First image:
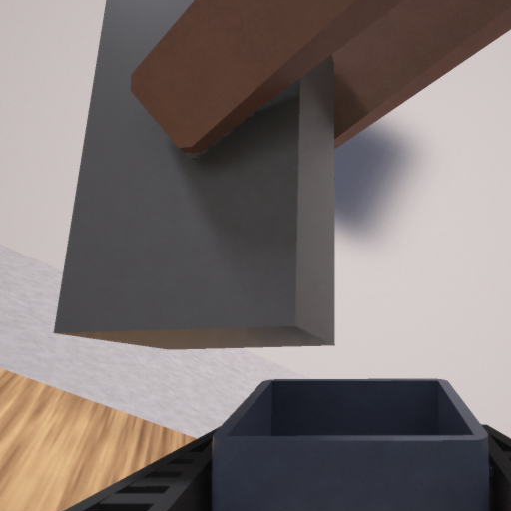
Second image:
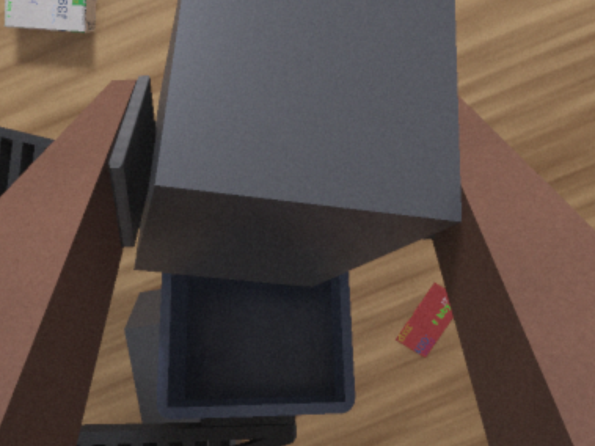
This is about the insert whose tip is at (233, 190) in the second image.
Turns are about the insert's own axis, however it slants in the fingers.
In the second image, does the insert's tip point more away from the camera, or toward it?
Away
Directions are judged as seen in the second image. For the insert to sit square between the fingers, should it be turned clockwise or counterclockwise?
Counterclockwise
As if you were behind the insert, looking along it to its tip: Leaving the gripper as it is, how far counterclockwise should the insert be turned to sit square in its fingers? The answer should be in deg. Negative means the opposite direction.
5
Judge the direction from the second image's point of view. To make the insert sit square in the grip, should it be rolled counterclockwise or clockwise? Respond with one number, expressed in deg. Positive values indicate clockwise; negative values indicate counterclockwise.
-5
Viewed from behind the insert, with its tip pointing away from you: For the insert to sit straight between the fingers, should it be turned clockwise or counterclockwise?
Counterclockwise
